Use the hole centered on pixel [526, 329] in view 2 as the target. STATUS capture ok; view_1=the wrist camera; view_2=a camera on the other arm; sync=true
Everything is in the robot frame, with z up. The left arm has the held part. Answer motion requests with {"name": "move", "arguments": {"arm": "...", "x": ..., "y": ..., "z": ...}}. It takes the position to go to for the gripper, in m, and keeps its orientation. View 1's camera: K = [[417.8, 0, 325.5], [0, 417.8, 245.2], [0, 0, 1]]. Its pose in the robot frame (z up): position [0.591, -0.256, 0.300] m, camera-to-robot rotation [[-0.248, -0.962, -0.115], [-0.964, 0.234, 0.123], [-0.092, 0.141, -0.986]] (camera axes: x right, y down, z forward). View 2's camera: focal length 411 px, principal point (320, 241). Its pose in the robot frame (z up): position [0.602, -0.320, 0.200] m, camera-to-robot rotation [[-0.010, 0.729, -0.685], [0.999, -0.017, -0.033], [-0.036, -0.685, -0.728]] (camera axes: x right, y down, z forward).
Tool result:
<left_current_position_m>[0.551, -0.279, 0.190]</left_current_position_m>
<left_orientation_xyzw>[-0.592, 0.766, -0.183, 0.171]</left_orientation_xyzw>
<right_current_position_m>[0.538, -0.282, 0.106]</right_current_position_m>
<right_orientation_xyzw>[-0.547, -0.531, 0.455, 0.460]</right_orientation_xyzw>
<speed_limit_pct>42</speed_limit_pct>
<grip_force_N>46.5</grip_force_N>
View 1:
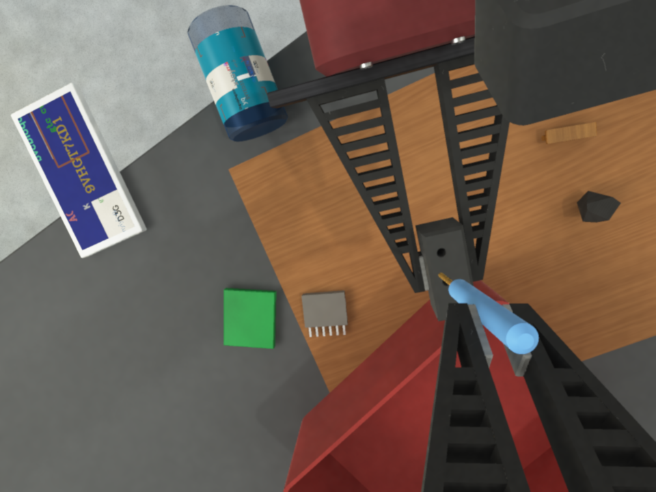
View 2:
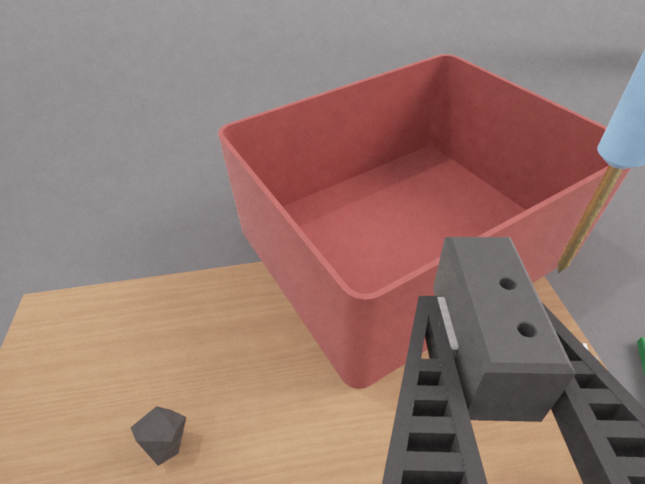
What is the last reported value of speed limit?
42%

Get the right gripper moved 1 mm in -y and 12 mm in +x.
{"name": "move", "arguments": {"arm": "right", "x": 0.550, "y": -0.283, "z": 0.106}}

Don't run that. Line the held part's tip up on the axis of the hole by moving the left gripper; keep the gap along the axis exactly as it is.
{"name": "move", "arguments": {"arm": "left", "x": 0.556, "y": -0.283, "z": 0.190}}
